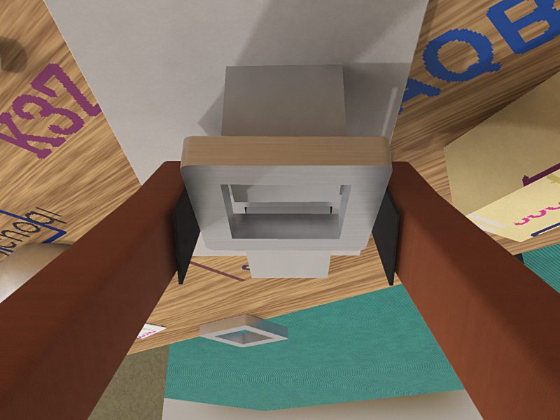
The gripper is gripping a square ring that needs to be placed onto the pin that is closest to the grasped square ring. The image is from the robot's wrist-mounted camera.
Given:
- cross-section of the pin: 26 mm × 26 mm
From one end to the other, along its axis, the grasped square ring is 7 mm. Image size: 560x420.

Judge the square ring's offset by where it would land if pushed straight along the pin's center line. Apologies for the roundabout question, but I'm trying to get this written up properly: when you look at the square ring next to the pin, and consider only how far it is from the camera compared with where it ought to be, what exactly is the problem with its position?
It's too far from the camera
